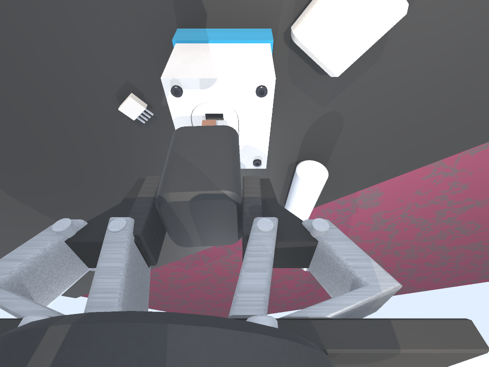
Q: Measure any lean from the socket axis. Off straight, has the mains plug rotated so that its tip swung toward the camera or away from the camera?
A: Away from the camera
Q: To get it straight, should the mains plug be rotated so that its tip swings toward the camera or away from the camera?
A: Toward the camera
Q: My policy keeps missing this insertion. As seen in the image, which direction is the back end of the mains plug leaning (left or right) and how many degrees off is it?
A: Right, 2 degrees
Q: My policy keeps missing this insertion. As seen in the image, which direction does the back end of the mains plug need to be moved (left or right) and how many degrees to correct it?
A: Left, 2 degrees
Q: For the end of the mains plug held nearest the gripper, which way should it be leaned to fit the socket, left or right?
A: left
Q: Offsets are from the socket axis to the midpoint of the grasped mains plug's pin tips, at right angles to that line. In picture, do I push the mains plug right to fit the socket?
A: Yes
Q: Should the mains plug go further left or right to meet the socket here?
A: right
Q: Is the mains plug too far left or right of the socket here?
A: left
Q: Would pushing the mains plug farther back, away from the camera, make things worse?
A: Yes
